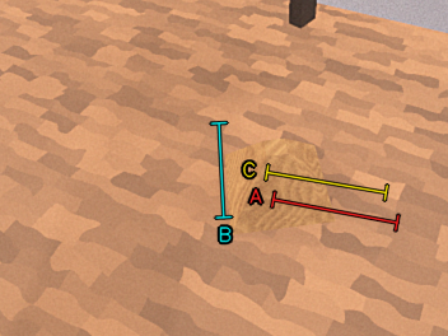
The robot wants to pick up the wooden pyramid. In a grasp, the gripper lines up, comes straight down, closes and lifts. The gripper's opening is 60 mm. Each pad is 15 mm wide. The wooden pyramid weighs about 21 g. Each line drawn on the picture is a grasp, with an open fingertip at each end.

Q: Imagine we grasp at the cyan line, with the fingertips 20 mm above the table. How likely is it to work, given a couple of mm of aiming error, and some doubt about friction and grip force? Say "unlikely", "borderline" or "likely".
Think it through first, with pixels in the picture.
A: Open fingertips: (218, 123) and (223, 217)
Way in: clear.
Between the pads: nothing. They close 7 mm to the side of it.
Answer: unlikely
